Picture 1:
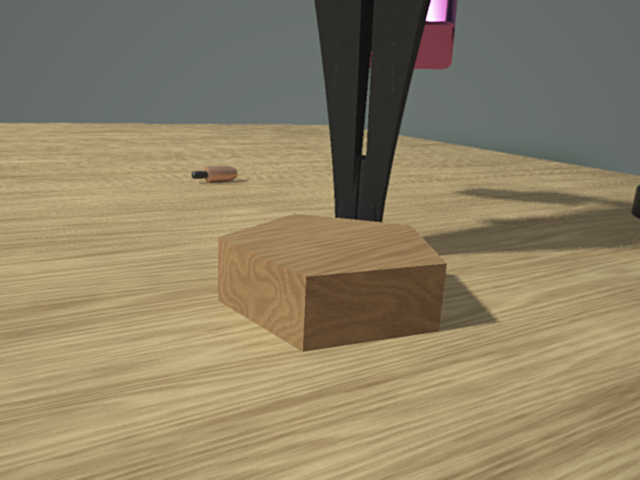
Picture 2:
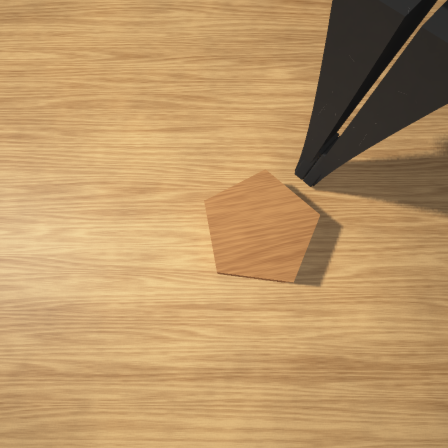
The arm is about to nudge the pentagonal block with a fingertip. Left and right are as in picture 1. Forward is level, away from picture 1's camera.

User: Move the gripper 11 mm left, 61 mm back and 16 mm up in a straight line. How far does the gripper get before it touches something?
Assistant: About 21 mm
